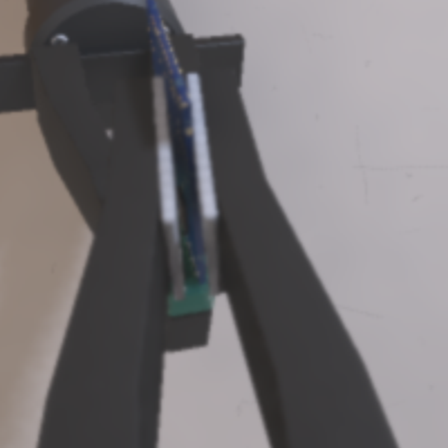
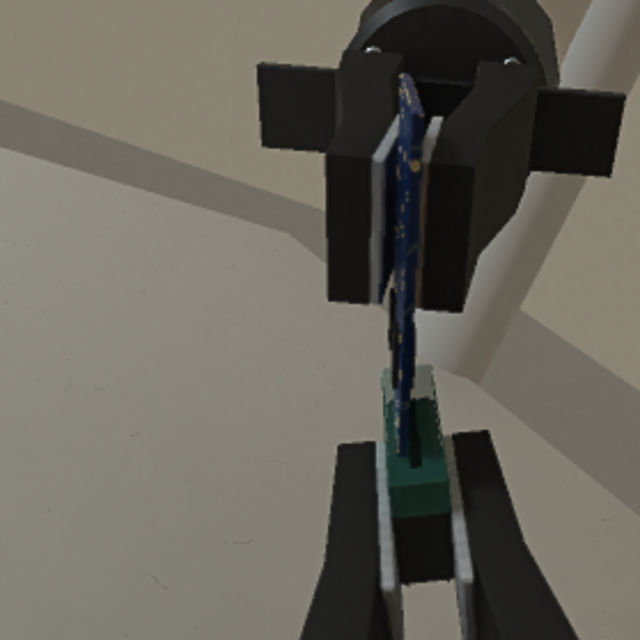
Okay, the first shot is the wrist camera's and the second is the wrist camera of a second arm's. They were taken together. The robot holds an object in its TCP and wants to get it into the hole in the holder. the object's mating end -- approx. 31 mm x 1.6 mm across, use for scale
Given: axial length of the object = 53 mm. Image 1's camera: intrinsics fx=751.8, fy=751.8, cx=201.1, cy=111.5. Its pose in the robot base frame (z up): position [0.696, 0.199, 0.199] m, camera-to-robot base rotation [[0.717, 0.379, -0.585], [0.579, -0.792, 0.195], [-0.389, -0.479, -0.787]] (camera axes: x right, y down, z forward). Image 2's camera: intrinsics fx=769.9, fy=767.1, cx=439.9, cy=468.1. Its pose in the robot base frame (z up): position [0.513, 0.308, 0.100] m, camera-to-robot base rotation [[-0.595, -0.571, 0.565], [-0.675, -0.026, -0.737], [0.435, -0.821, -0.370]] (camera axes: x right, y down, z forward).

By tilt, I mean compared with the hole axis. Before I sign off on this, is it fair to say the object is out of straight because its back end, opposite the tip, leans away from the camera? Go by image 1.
No
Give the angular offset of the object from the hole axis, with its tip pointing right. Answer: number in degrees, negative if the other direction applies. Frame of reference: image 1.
7
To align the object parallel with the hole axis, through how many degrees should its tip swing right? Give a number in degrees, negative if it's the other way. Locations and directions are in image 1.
-7
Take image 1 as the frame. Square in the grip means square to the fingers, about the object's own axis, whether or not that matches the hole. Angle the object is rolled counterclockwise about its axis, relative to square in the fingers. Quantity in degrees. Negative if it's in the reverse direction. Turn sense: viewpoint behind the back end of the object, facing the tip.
9
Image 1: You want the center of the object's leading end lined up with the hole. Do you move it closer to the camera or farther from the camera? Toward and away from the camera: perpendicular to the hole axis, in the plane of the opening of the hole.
Farther
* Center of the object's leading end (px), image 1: (186, 228)
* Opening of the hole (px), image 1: (173, 222)
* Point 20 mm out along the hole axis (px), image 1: (178, 161)
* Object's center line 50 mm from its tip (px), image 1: (168, 60)
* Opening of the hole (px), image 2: (411, 417)
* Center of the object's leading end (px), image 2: (398, 409)
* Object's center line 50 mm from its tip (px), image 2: (410, 116)
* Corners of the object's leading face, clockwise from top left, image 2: (390, 369), (398, 369), (407, 457), (397, 457)
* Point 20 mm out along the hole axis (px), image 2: (401, 315)
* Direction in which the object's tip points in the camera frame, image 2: [-0.07, 0.81, 0.58]
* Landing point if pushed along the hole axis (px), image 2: (398, 410)
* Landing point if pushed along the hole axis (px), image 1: (186, 229)
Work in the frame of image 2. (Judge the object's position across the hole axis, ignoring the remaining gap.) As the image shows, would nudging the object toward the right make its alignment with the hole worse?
No
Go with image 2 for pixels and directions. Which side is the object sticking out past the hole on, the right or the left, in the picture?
left
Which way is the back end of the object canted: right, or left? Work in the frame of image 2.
It's canted right.
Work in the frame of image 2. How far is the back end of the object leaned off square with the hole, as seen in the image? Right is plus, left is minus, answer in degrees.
7°
